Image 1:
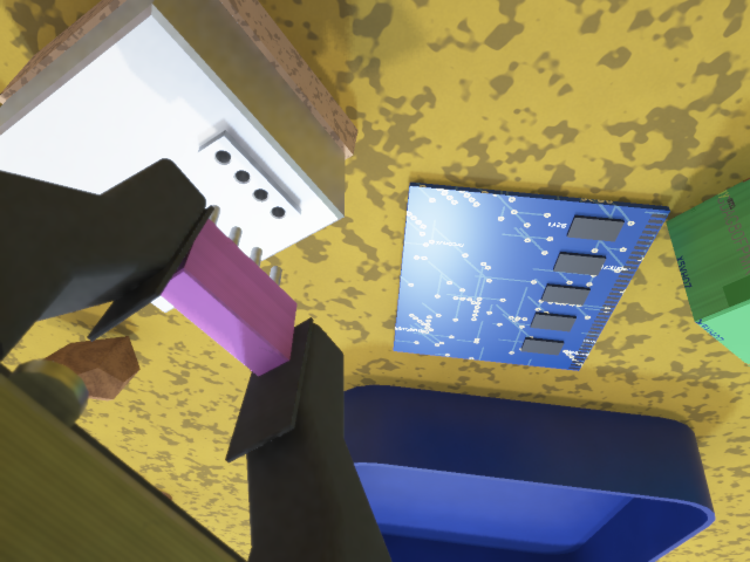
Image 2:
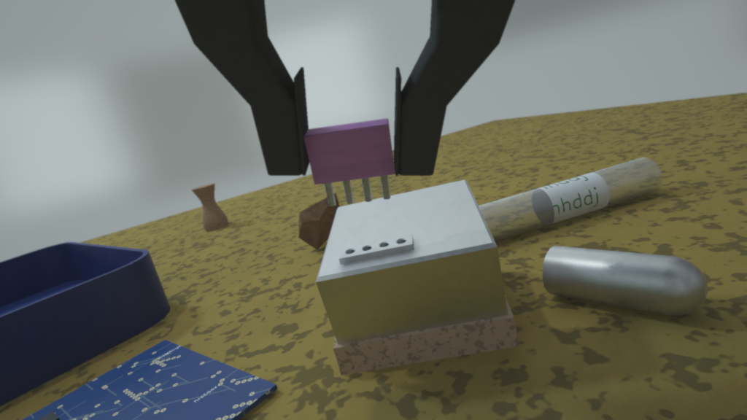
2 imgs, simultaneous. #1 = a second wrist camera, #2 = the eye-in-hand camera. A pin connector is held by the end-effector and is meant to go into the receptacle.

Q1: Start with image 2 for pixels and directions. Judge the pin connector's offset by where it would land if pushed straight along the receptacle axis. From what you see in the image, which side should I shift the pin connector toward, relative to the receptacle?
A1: The right
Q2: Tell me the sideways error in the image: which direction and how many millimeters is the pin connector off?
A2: Left, 0.9 mm
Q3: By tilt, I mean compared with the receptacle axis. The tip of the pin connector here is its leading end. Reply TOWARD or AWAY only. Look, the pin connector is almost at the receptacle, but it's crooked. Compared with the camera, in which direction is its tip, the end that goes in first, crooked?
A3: AWAY
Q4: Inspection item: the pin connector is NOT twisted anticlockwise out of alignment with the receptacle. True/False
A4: False
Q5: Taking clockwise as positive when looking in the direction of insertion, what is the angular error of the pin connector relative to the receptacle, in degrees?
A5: -2°
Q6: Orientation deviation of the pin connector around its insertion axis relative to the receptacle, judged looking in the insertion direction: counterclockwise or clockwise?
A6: counterclockwise
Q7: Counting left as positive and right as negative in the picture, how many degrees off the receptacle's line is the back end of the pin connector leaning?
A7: -6°
